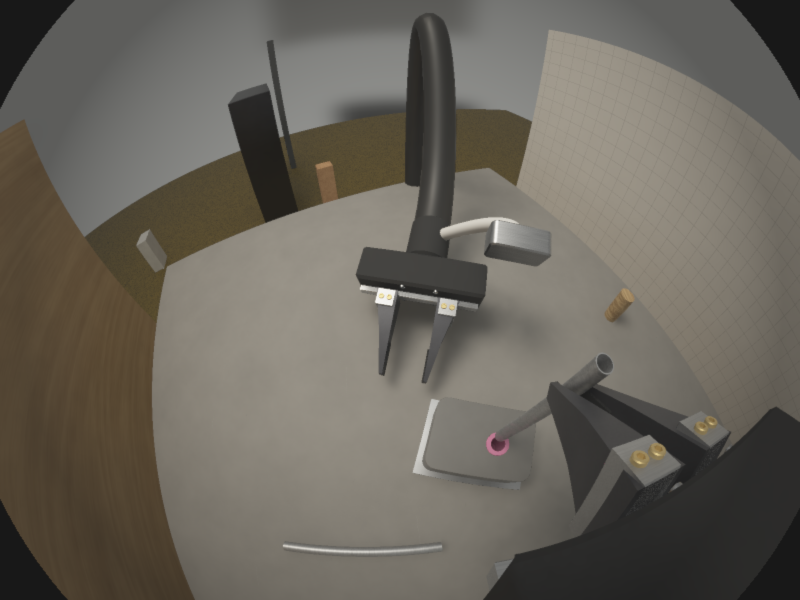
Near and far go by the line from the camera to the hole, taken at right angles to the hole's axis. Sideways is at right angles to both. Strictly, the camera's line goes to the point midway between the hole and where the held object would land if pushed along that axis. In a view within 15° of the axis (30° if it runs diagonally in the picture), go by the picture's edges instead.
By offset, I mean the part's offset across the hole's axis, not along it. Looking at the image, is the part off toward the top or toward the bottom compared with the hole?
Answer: It's off toward the top of the image.
